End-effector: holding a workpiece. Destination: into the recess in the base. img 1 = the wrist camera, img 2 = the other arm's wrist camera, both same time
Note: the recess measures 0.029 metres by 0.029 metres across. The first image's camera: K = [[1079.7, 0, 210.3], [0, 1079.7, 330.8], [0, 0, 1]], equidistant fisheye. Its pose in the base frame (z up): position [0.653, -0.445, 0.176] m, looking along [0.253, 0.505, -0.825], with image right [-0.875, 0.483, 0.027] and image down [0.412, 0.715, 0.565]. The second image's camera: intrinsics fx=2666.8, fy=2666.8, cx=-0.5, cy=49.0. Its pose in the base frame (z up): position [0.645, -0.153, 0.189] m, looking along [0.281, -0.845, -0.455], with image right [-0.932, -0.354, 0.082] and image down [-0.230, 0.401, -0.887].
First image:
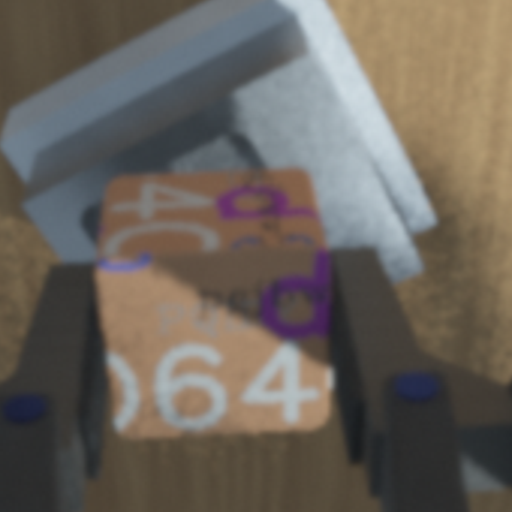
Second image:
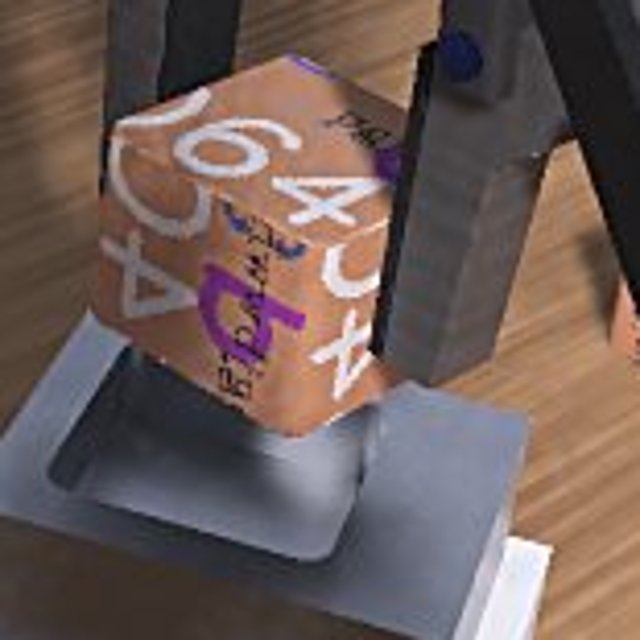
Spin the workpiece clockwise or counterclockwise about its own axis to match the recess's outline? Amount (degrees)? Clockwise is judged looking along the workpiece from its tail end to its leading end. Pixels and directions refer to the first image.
26° counterclockwise
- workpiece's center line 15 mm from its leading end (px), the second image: (297, 199)
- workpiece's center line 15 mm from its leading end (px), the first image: (216, 320)
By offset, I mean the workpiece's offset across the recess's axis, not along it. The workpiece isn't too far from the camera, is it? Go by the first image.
No, it isn't.
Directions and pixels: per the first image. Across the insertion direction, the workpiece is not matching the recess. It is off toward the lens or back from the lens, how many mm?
Toward the lens, 4.8 mm.
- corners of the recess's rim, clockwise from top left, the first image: (72, 214), (243, 126), (330, 275), (169, 351)
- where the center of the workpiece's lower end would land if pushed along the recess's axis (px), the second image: (262, 433)
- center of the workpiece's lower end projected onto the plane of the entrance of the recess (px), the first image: (210, 217)
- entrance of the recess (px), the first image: (204, 245)
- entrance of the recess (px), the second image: (221, 444)
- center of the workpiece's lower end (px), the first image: (213, 260)
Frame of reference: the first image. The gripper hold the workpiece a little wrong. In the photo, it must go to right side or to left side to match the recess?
Left side
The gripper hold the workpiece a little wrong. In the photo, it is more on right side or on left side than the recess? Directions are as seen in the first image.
Right side
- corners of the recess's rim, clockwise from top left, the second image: (130, 336), (394, 408), (324, 566), (37, 482)
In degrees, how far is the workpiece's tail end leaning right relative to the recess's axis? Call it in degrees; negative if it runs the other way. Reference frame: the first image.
0
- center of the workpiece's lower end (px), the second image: (278, 330)
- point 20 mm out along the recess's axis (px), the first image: (207, 318)
